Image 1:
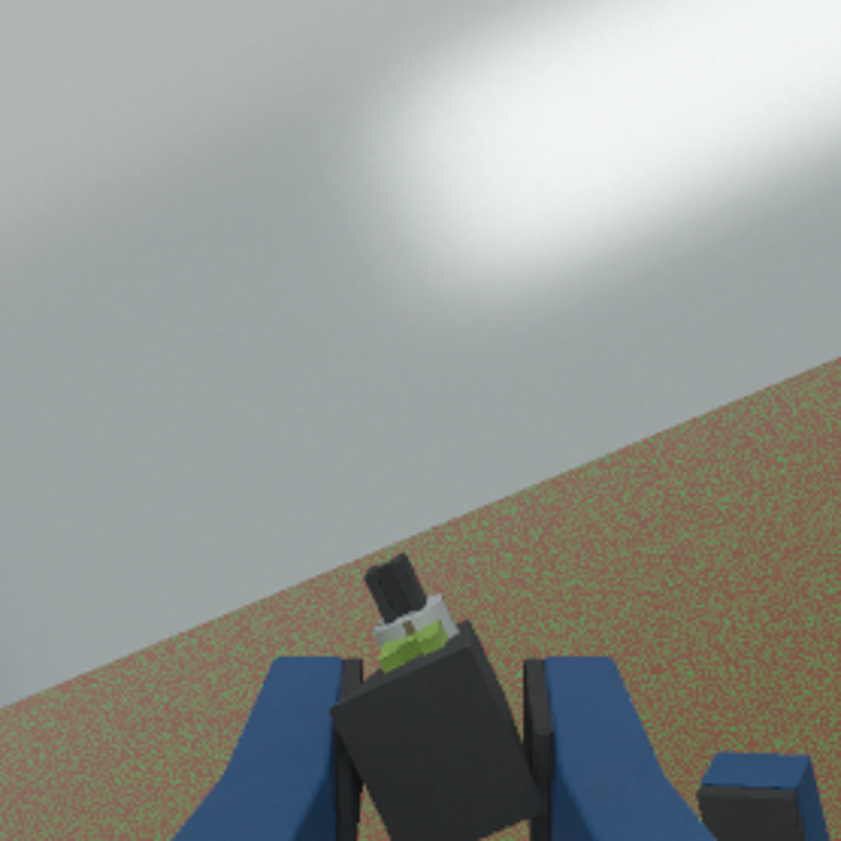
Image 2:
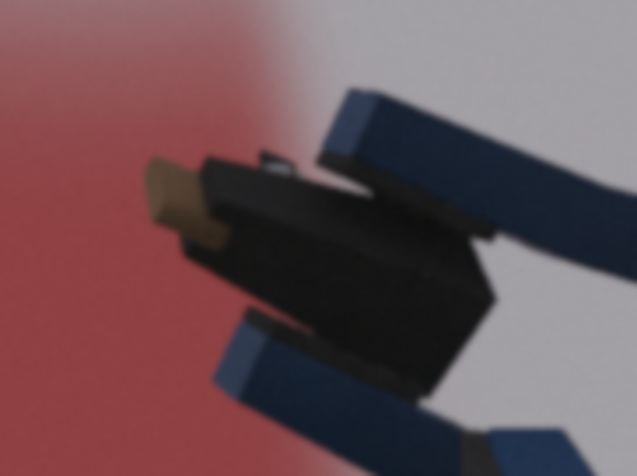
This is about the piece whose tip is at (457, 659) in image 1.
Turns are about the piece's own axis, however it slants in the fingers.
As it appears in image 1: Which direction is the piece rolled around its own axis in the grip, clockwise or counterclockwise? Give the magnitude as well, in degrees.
25° counterclockwise
